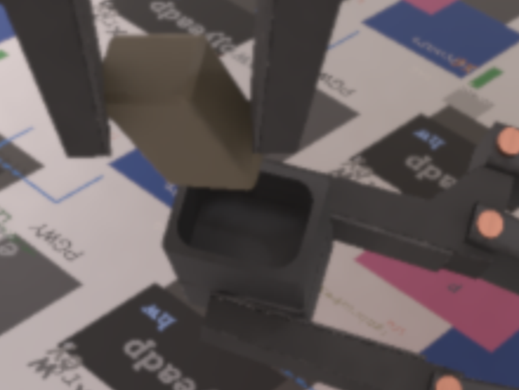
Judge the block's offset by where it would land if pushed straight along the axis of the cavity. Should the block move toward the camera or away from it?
toward
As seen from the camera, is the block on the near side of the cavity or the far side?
far
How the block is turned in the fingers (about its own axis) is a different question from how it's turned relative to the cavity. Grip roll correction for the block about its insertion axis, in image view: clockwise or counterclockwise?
counterclockwise
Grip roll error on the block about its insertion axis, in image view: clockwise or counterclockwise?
clockwise
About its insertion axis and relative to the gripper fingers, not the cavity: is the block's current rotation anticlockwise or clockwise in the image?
clockwise
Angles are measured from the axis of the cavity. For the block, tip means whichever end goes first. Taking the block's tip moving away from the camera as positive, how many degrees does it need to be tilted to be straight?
10°
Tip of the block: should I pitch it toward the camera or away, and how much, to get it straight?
Away, 10°
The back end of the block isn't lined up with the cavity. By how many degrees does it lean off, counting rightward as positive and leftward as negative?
-16°
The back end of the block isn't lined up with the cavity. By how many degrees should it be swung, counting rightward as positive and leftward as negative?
+16°
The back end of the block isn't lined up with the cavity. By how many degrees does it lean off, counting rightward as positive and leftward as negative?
-16°
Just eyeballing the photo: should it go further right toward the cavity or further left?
It should go further right.
